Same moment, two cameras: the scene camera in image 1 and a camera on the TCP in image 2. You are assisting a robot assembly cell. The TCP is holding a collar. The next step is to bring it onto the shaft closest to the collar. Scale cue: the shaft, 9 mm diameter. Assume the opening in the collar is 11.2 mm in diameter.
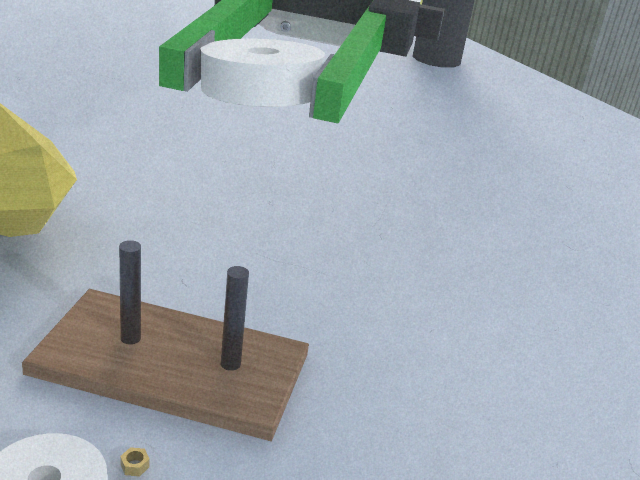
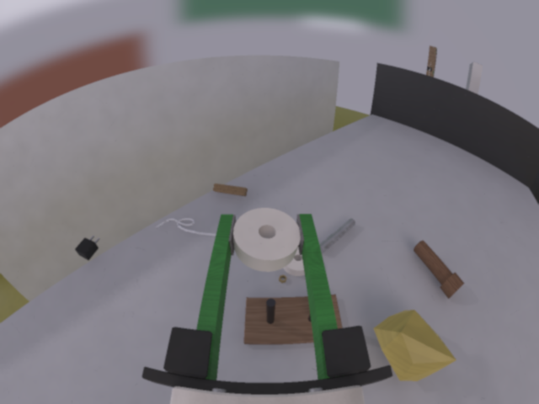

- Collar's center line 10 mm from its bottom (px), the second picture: (266, 235)
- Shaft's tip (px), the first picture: (238, 272)
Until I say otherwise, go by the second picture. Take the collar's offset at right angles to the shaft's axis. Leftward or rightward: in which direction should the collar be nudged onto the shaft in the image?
Rightward
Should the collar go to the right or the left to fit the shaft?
It should go to the right.
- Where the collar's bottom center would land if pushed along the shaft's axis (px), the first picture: (245, 280)
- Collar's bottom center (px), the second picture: (265, 244)
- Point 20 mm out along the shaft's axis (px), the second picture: (271, 292)
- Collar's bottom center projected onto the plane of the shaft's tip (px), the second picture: (266, 298)
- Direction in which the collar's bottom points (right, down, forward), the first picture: [-0.06, 0.90, 0.43]
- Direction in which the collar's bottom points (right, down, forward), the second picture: [-0.08, 0.73, 0.68]
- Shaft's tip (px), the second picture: (271, 302)
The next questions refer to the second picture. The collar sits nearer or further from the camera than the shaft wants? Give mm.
Further, 4.1 mm.
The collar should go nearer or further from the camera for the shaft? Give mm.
Nearer, 4.1 mm.
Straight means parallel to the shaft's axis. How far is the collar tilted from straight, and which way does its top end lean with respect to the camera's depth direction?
5.1 degrees, top end toward the camera
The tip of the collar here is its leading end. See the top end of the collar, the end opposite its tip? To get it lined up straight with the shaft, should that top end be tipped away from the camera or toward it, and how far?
Away from the camera, 5.1 degrees.
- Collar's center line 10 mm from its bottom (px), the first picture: (262, 62)
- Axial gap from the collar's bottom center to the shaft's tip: 80.9 mm
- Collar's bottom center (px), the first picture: (262, 90)
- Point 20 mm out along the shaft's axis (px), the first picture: (241, 230)
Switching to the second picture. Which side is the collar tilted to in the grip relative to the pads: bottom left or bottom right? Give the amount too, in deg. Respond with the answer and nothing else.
5.3 deg left
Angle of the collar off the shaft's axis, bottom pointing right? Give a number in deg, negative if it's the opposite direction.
-5.3
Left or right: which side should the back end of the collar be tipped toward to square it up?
Left
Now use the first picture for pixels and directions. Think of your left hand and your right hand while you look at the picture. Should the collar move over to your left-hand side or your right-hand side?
It should move over to the left-hand side.
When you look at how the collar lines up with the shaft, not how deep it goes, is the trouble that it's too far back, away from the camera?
No
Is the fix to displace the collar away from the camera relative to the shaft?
Yes
